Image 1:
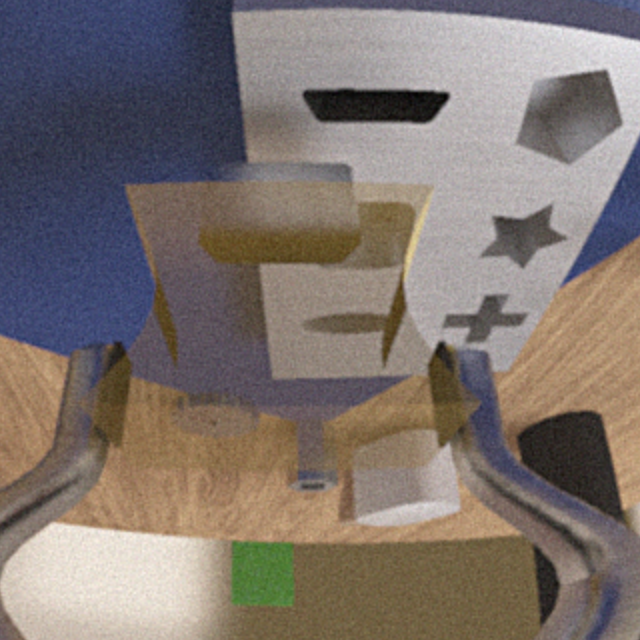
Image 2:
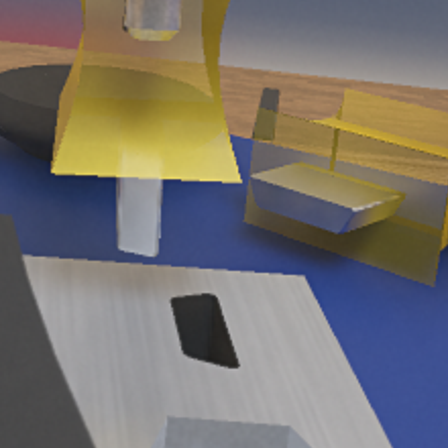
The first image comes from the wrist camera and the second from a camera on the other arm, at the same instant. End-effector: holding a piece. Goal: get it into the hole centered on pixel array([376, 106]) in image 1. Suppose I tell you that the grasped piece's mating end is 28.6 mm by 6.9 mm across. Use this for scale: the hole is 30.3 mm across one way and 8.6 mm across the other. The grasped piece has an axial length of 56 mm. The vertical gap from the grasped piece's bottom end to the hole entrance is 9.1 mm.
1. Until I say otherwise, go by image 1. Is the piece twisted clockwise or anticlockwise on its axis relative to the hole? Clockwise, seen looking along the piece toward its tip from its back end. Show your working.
Across its tip, its midline runs from [215, 174] to [343, 174]
Matched to the hole, that would run from [216, 176] to [343, 172]
So it's rolled about 2° clockwise
=> clockwise
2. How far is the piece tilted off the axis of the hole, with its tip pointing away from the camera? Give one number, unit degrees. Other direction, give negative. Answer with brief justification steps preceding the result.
Tip at [279, 174]
50 mm back along its center line: [279, 407]
If it were straight, that would be at [279, 402]
The difference has a component of 5.1 px further from the camera
At about 2.91 px/mm, that's 5.1 / 2.91 = 1.8 mm
Its back end leans asin(1.8 / 50) = 2° that way, so its tip points nearer to the camera
=> -2
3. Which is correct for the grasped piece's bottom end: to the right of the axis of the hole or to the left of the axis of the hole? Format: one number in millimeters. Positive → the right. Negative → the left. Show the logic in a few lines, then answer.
Tip at [279, 174], hole at [376, 106]
Gap along the axis ≈ 9.1 mm
Pushed straight in, it lands at [279, 146]
Its miss has a component of 101.1 px to the left
Scale that way ≈ 4.8 px/mm
Offset = 101.1 / 4.8 = 21.1 mm
=> -21.1
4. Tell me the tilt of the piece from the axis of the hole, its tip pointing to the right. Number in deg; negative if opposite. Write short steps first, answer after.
Tip at [279, 174]
50 mm back along its center line: [279, 407]
If it were straight, that would be at [279, 402]
The difference has a component of 1.5 px to the left
At about 6.65 px/mm, that's 1.5 / 6.65 = 0.2 mm
Its back end leans asin(0.2 / 50) = 0° that way
=> 0
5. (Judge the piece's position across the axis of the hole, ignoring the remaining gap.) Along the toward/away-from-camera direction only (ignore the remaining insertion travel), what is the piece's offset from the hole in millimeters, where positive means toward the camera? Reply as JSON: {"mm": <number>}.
{"mm": -8.2}
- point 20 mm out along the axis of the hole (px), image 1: [391, 168]
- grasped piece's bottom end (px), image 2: [135, 229]
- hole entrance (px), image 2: [201, 327]
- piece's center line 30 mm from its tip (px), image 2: [144, 63]
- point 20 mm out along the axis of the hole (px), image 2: [214, 212]
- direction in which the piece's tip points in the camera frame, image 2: [-0.02, 0.97, 0.26]
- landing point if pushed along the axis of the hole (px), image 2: [130, 277]
